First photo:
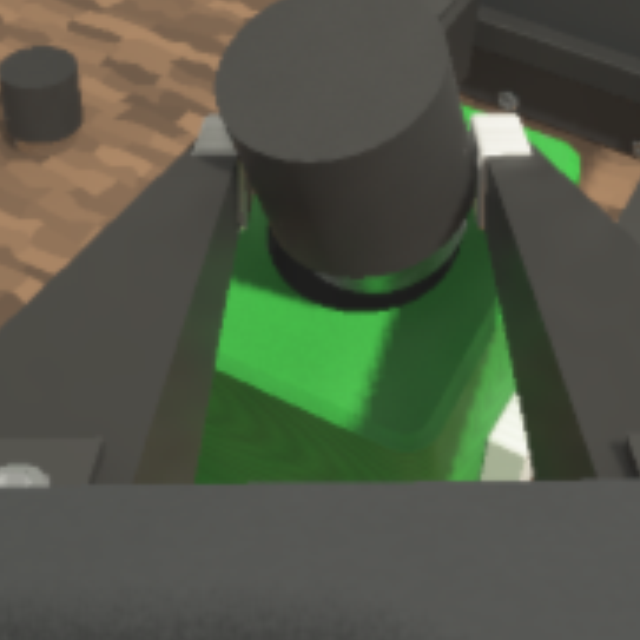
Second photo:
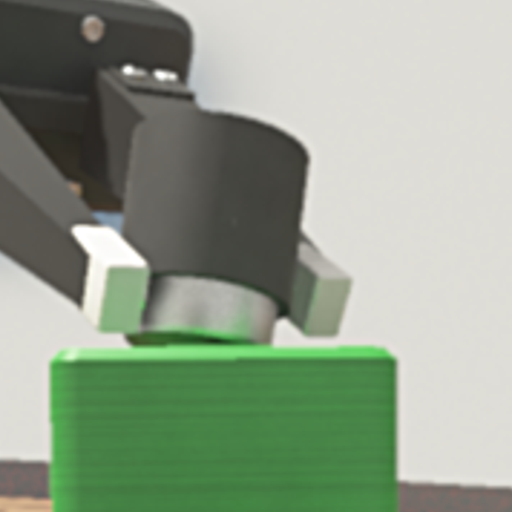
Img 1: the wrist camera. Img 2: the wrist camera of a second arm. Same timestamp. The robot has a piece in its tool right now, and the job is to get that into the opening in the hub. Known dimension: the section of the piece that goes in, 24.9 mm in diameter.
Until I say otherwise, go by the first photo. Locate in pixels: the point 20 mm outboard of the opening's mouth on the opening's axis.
[358, 141]
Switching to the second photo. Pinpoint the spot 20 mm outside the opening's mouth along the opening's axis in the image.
[212, 246]
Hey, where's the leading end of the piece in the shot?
[196, 349]
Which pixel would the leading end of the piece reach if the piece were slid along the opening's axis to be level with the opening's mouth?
[196, 369]
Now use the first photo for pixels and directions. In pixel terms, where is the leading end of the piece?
[382, 221]
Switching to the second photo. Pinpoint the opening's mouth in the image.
[213, 369]
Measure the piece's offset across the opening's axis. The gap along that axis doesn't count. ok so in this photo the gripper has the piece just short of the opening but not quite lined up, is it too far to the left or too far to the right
too far to the left
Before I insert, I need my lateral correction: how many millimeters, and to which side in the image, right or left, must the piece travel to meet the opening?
2.8 mm, right
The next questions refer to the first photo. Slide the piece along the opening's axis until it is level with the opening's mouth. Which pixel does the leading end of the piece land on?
[383, 234]
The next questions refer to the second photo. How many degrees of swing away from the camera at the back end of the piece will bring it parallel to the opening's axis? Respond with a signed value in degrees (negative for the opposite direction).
-5
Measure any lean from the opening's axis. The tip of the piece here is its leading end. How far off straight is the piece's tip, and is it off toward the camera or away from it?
5°, toward the camera
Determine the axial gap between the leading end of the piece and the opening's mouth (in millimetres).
3.1 mm
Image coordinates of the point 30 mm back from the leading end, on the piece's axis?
[219, 171]
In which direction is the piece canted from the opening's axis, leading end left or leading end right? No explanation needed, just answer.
left
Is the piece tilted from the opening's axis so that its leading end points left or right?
left
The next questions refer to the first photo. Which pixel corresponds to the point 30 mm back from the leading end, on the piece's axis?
[336, 85]
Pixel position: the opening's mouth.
[364, 229]
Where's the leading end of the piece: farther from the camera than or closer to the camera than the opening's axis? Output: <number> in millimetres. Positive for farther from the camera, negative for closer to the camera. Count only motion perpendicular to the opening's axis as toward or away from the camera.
-1.0
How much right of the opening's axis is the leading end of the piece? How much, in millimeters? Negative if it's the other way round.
2.7
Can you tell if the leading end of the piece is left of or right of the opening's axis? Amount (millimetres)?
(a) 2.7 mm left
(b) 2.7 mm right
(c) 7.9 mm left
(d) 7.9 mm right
b
